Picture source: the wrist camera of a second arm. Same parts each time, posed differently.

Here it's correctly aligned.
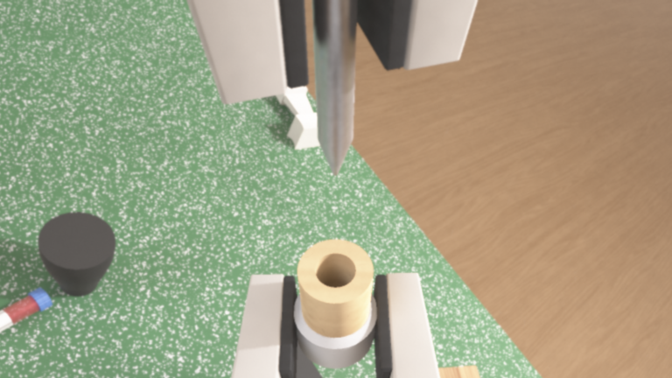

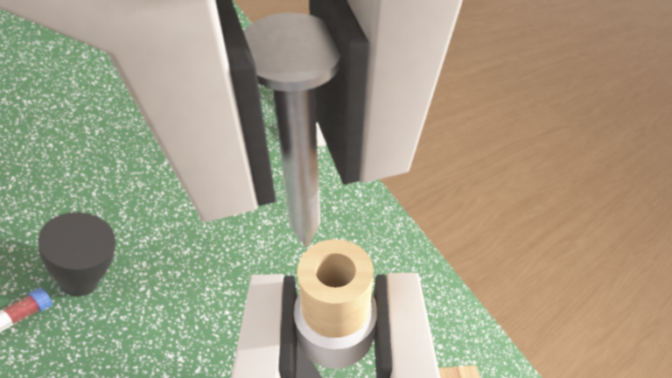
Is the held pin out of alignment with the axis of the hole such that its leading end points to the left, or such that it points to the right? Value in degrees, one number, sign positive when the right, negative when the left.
0

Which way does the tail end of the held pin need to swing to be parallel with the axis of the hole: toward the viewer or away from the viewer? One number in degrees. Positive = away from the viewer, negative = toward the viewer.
4

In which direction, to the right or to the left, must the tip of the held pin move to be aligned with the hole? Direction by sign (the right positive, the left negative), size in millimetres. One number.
4.2

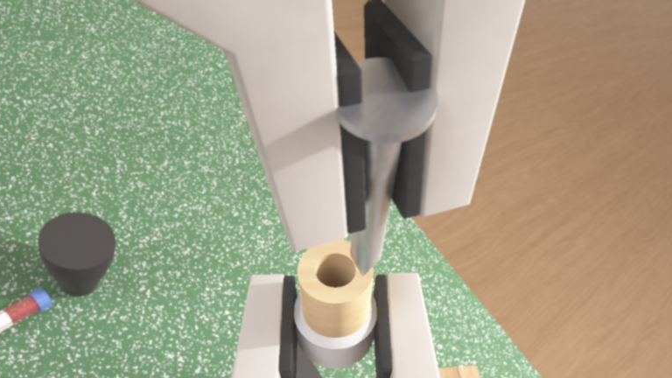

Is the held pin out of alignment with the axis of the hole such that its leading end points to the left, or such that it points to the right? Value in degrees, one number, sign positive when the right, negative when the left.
-1

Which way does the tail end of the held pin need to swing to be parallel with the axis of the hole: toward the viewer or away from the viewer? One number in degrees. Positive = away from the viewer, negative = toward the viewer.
5

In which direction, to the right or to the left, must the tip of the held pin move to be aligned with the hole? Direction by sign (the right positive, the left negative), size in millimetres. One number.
-4.2

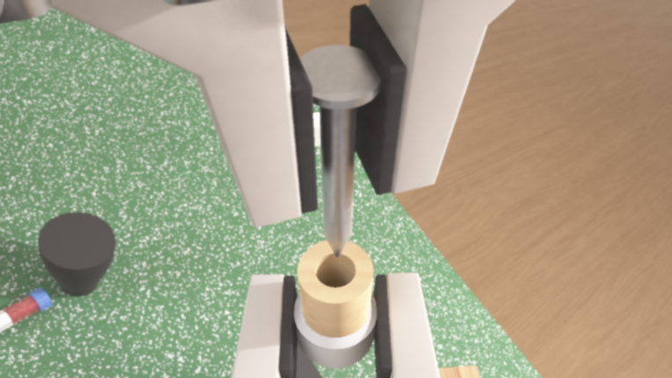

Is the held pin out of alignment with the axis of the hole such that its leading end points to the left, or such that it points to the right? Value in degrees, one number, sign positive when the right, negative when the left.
0

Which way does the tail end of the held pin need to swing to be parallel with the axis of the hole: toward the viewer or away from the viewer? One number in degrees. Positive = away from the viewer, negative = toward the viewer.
0

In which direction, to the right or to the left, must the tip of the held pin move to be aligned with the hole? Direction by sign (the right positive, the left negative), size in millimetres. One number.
-0.3

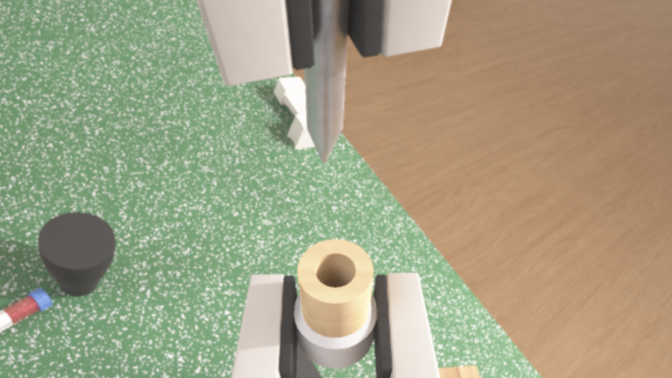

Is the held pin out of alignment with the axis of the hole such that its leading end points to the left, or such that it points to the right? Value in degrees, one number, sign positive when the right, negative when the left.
-1

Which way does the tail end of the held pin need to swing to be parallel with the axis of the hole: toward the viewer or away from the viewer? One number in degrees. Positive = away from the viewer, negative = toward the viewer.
4

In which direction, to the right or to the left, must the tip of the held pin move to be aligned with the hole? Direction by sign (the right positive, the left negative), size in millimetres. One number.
1.4

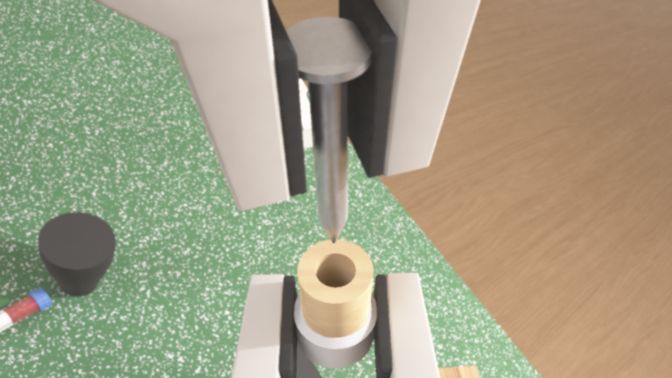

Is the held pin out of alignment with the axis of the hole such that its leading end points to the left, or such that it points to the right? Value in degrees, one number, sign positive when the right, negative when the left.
1

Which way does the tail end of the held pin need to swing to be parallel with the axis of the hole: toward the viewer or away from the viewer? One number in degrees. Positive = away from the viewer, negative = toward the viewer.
1

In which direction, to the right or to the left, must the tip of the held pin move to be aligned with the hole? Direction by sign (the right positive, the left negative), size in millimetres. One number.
0.2

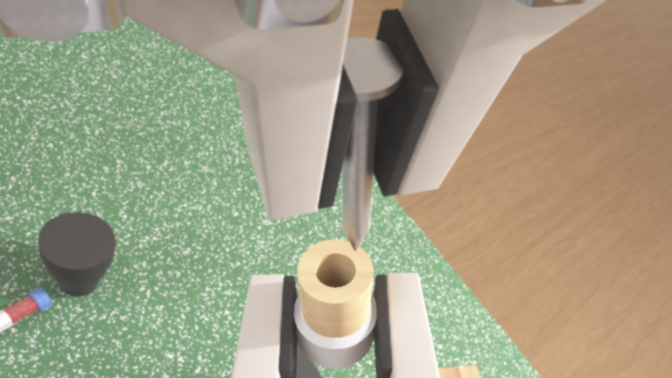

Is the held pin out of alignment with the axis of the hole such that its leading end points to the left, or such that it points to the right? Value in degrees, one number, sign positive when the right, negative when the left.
1

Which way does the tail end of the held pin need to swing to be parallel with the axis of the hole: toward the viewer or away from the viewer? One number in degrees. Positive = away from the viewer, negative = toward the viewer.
0

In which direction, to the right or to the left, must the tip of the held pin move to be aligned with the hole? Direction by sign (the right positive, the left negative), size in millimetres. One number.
-3.1

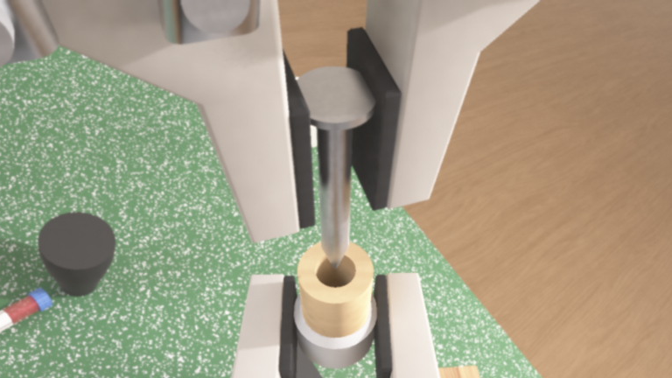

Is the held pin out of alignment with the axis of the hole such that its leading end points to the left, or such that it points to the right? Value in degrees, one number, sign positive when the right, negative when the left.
0

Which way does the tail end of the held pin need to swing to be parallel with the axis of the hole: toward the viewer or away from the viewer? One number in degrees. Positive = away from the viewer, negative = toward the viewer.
0

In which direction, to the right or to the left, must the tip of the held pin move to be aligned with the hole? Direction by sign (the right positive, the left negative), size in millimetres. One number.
0.1
